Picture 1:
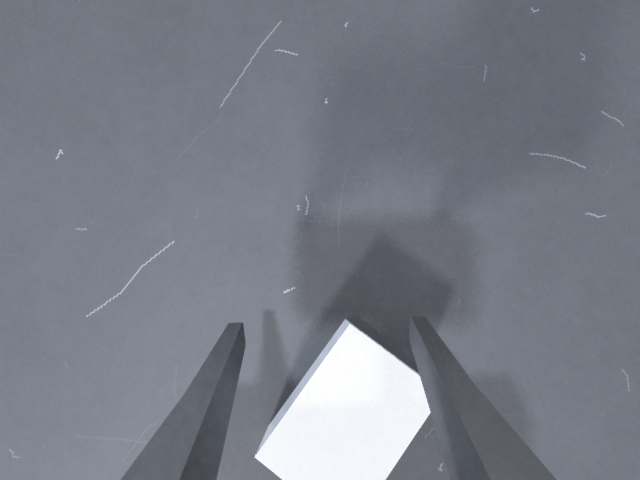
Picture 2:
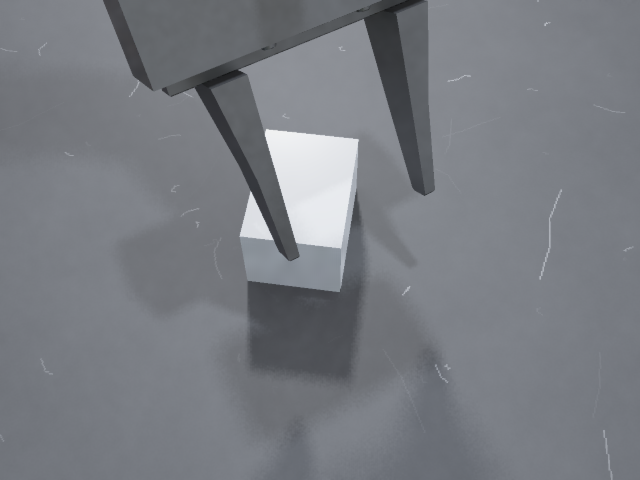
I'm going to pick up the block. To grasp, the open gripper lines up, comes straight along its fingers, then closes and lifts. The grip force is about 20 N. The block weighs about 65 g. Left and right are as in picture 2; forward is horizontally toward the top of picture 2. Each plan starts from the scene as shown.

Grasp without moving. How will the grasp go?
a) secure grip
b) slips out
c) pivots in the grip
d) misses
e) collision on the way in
d

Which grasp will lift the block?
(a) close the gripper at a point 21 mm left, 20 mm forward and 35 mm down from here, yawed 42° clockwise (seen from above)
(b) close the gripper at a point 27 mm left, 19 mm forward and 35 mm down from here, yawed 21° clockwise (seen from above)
(a)

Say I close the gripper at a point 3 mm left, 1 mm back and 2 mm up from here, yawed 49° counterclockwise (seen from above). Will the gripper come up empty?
Yes

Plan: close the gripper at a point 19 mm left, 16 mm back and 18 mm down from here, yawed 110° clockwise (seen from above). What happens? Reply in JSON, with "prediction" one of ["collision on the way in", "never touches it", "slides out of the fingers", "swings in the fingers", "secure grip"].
{"prediction": "collision on the way in"}

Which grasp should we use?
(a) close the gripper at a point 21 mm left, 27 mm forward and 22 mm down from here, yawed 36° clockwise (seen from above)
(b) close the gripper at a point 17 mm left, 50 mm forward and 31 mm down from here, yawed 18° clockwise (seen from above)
(a)

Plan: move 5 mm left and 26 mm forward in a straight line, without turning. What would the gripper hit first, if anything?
Nothing

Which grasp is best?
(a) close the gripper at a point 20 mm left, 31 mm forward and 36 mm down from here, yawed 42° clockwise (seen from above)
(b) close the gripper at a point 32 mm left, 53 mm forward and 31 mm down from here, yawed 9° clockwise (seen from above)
(a)

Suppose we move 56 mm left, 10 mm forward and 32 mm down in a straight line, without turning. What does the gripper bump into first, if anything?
The block

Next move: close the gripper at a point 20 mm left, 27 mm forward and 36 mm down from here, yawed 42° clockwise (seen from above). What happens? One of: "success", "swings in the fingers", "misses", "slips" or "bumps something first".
success

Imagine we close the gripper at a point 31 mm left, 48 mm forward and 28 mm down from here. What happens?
It slips out as the fingers close.

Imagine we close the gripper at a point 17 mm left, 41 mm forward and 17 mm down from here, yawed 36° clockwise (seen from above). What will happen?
It's held firmly, and lifts cleanly.

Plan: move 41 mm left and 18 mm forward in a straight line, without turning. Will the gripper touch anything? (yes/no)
no
